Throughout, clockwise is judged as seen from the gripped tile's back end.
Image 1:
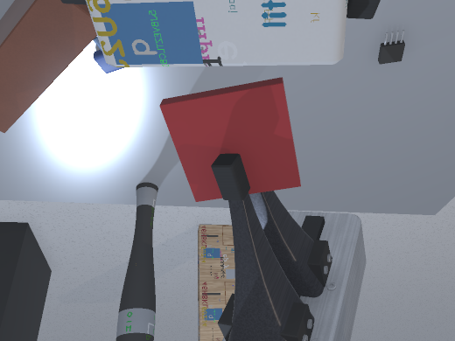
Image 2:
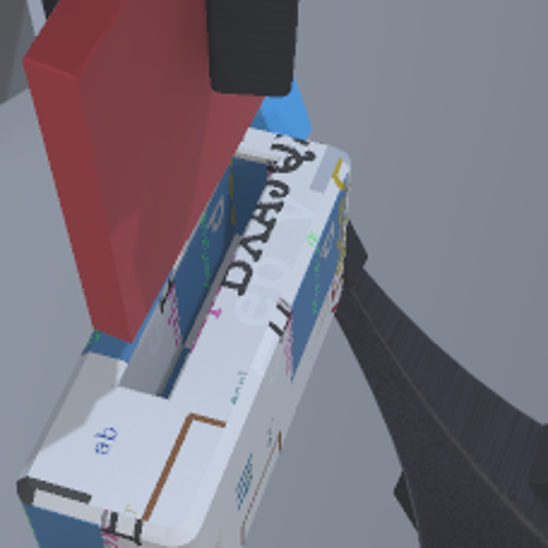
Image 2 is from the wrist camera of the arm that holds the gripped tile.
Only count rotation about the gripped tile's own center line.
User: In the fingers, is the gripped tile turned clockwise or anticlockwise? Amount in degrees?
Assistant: 19° clockwise
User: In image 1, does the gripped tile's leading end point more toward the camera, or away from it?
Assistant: toward
